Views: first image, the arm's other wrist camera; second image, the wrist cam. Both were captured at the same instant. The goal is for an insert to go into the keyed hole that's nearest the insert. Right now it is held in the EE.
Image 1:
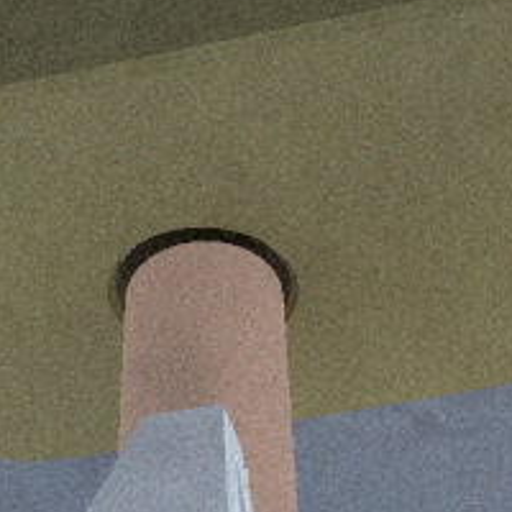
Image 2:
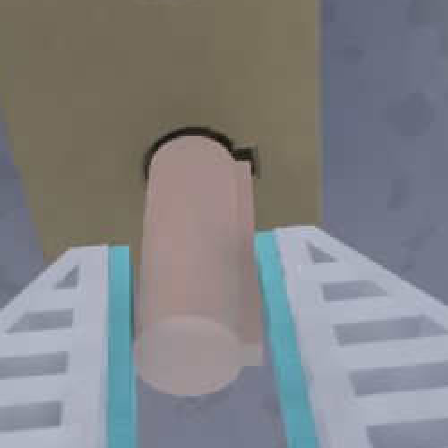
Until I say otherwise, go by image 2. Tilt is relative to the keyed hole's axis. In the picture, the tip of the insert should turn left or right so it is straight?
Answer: left
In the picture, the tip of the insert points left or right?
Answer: right
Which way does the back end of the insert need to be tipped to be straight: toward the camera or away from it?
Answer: The back end needs to be tipped away from the camera.
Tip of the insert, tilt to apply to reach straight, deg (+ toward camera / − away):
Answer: 3°
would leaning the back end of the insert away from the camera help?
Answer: yes
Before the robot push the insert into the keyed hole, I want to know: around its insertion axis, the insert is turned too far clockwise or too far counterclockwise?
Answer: Too far clockwise
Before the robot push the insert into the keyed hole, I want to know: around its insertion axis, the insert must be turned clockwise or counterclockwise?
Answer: Counterclockwise
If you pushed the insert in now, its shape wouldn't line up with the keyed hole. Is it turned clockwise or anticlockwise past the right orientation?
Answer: It's turned clockwise past it.
